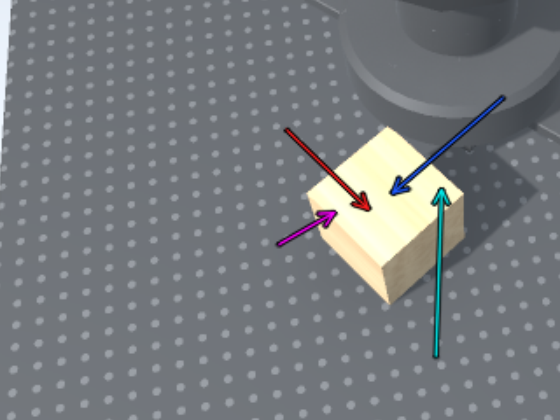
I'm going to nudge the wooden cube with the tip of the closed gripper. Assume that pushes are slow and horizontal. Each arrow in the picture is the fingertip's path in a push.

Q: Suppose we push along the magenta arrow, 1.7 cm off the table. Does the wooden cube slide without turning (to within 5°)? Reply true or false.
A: false
